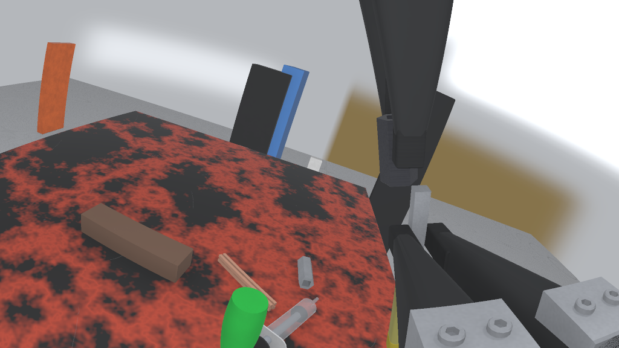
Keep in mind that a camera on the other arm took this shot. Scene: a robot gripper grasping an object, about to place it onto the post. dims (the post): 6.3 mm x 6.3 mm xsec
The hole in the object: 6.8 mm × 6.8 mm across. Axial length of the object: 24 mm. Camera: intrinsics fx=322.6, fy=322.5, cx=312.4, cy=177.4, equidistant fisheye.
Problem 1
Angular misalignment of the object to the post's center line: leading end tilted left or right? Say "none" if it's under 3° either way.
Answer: Right

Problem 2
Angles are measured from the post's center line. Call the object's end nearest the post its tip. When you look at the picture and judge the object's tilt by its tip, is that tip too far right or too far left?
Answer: The tip is too far right.
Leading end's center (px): [399, 180]
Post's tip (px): [421, 188]
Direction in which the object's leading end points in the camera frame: [0.12, 0.93, 0.35]

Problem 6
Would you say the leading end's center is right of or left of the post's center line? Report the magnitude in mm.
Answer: Left, 9 mm

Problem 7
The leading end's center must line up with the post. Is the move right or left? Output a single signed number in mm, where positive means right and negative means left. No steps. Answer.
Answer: 9
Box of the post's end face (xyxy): [411, 185, 431, 192]
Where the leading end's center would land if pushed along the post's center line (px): [398, 189]

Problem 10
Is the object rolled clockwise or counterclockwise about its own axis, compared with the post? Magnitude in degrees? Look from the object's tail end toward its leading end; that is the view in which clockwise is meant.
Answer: Clockwise, 8°
